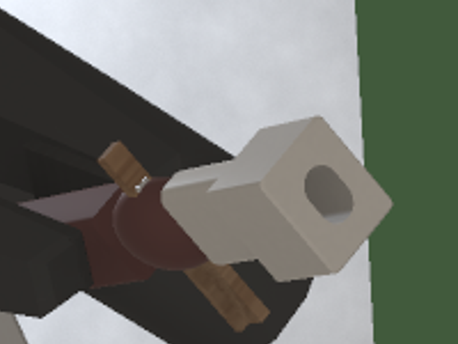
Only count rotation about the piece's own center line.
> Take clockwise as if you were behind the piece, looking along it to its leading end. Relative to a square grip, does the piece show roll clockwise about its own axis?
yes

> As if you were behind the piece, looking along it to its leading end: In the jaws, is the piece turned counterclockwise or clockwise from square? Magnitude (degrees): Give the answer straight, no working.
clockwise, 13°

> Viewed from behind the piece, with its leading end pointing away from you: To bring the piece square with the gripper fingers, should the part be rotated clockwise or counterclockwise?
counterclockwise

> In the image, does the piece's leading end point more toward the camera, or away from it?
toward

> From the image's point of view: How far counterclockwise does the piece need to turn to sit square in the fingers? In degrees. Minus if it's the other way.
-13
